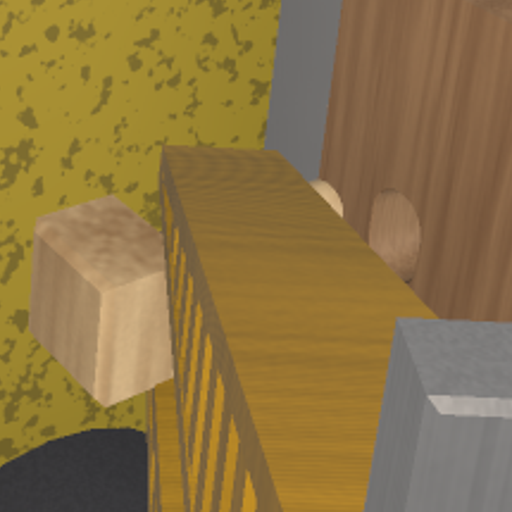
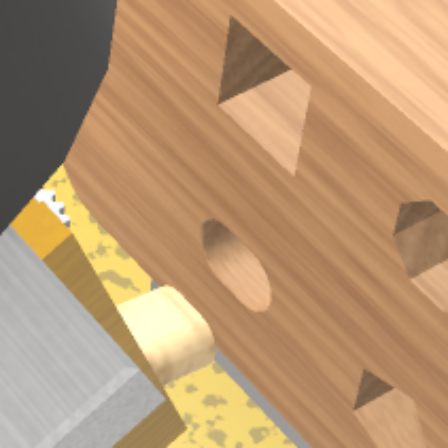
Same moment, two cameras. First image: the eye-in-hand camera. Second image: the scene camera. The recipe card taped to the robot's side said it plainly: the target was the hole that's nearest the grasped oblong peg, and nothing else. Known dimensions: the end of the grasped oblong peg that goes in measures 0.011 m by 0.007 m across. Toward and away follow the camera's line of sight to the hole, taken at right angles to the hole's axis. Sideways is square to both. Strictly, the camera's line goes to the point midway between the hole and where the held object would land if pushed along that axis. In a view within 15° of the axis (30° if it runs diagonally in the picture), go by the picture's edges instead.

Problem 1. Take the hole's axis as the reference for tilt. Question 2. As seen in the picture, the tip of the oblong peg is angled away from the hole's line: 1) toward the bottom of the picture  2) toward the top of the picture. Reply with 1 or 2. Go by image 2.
1
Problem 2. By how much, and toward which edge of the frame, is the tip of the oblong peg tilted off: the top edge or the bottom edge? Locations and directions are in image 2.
3.6° toward the bottom edge
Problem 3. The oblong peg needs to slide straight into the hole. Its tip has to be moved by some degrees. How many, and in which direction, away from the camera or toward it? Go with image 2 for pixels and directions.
5.2 degrees, toward the camera.
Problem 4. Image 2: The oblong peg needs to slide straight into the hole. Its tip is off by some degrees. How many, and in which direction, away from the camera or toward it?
5.2 degrees, away from the camera.
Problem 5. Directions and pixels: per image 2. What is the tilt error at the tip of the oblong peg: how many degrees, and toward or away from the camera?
5.2° away from the camera
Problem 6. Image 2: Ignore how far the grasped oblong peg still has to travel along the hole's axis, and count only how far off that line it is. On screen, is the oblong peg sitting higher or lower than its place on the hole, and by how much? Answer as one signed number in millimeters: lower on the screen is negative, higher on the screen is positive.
-3.5 mm
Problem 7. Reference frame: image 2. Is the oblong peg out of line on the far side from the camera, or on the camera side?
On the far side from the camera, 5.7 mm.
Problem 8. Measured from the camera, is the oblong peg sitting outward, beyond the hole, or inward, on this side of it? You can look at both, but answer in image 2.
Outward
